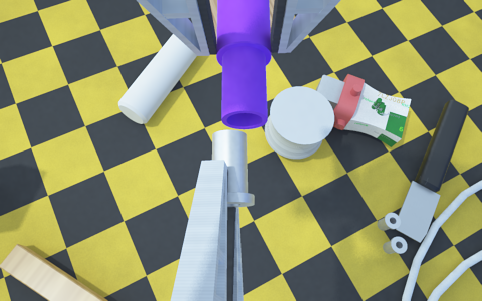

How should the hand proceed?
Tilt the held object's back end 4.5° nearer to the camera, pivoting on its tip. Move the held object 3.6 mm to the right and 1.6 mm further from the camera. Then guide it straight in.
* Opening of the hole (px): (244, 120)
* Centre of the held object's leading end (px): (229, 135)
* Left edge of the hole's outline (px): (226, 120)
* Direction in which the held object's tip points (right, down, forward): [-0.01, -0.97, 0.26]
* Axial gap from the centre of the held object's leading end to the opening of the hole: 4.4 mm
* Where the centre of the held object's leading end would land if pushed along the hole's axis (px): (229, 118)
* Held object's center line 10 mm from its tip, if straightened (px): (229, 176)
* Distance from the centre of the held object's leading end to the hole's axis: 3.9 mm
